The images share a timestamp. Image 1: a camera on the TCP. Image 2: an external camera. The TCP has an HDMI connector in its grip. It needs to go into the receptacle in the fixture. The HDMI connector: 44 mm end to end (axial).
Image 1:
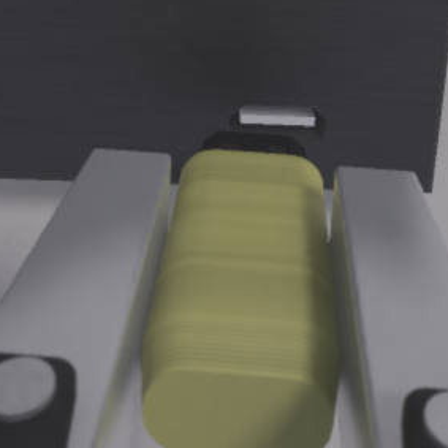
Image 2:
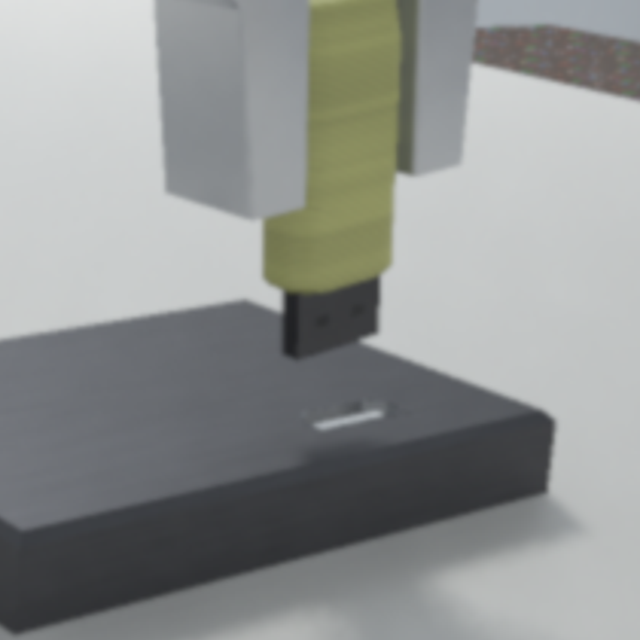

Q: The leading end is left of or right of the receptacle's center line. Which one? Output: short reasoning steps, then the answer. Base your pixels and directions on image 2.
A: Leading end at (325, 343), receptacle at (349, 413)
Gap along the axis ≈ 9.5 mm
Pushed straight in, it lands at (318, 416)
Its miss has a component of 30.9 px left
Scale that way ≈ 8.33 px/mm
Offset = 30.9 / 8.33 = 3.7 mm
=> left
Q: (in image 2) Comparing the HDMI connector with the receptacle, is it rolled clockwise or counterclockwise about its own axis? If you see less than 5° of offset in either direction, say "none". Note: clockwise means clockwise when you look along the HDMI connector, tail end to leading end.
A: none
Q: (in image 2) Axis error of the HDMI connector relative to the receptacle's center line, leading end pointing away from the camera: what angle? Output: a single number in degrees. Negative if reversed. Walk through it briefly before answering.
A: Leading end at (325, 343)
30 mm back along its center line: (331, 106)
If it were straight, that would be at (347, 103)
The difference has a component of 3.3 px towards the camera
At about 1.43 px/mm, that's 3.3 / 1.43 = 2.3 mm
Its tail end leans asin(2.3 / 30) = 4° that way, so its leading end points away from the camera
=> +4
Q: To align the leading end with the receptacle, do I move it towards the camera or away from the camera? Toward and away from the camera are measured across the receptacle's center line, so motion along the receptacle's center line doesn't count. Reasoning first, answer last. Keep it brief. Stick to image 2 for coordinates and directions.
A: Image 2: leading end at (325, 343), receptacle at (349, 413)
Image 1: leading end at (253, 147), receptacle at (278, 122)
Let g be the gap along the axis, d the offset away from image 2's camera, and s the offset to the right in image 2
s ≈ -3.7 mm
In image 2 it looks 8.2 mm out along the axis: 0.95 g + 0.32 d = 8.2
In image 1 it looks -3.9 mm across the axis (right is positive): 0.89 d + 0.46 s = -3.9
Solving: g = 9.5 mm, d = -2.5 mm
=> away
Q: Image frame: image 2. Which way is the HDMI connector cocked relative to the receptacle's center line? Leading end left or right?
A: right
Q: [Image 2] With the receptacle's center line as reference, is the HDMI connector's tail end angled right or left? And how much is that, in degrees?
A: 3° left
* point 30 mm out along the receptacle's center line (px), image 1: (304, 249)
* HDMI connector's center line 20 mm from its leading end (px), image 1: (248, 237)
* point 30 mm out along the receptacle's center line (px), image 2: (372, 179)
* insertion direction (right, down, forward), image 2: [-0.03, 0.97, 0.22]
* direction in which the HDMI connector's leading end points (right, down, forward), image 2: [0.05, 0.96, 0.28]
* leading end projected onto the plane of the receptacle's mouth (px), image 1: (249, 115)
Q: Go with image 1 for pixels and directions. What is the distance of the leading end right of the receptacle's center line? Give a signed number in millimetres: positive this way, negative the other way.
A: -4.0
